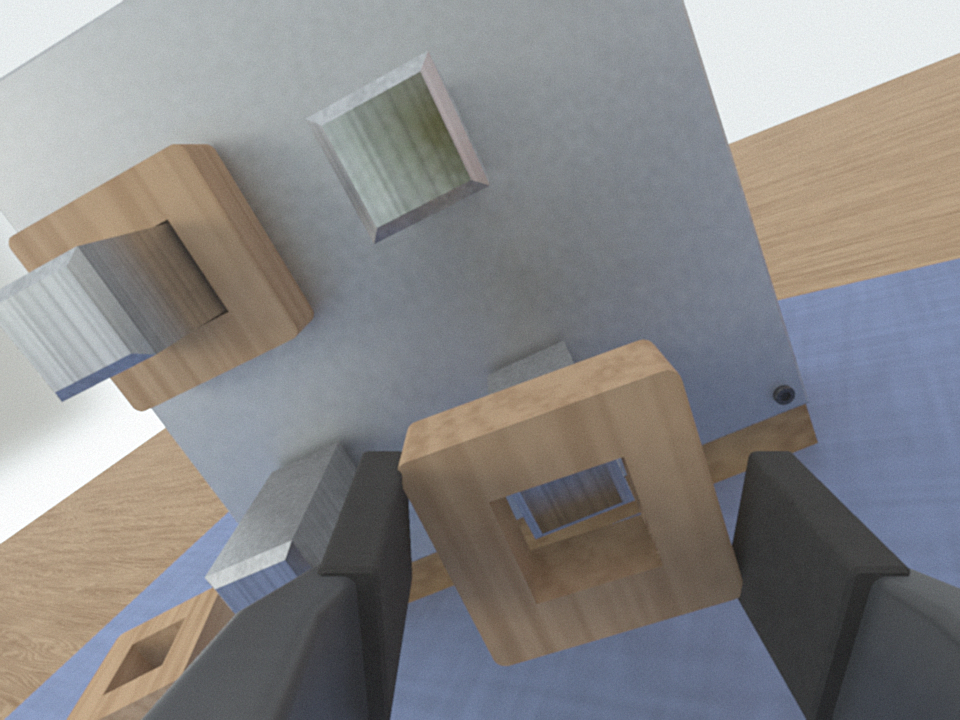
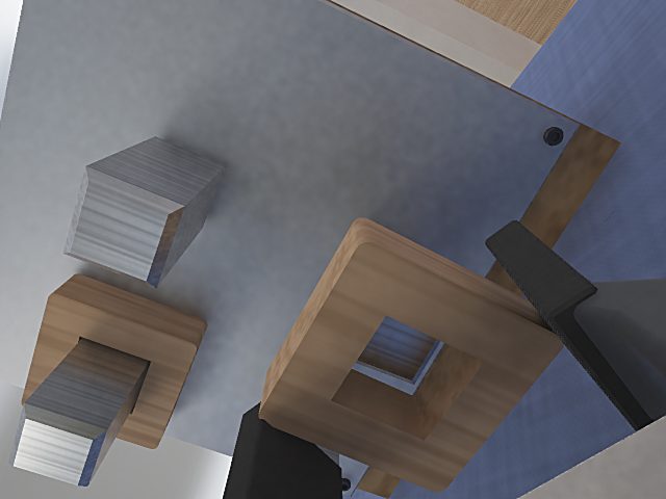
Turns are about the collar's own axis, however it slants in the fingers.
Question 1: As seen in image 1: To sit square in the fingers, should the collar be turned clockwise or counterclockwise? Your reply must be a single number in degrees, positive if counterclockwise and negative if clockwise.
-21.9
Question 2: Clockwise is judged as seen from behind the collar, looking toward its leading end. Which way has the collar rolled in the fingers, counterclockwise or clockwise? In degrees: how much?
21.9° counterclockwise
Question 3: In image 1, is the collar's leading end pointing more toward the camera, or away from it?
Away
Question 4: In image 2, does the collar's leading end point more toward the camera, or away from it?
Away
